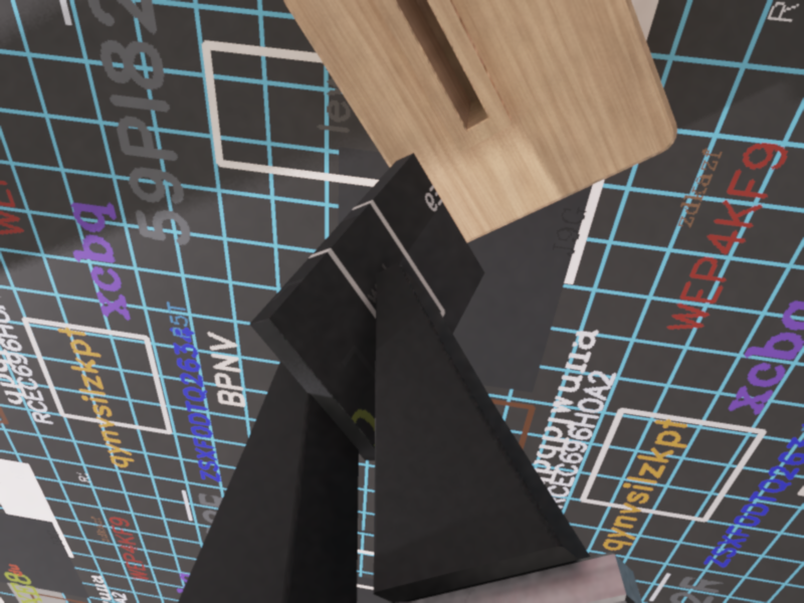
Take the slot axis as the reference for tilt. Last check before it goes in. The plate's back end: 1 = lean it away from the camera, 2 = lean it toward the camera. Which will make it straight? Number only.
2
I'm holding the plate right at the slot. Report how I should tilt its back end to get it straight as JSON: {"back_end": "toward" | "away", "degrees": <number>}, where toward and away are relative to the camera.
{"back_end": "toward", "degrees": 11}
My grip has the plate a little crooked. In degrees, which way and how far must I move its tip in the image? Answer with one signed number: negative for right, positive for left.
14°
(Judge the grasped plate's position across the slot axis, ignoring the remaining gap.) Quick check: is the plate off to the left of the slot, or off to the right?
It's off to the right.
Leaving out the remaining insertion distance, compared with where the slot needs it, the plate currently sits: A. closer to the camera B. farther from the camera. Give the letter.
B
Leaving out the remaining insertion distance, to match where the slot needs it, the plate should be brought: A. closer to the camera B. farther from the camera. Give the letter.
A
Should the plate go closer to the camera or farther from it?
Closer
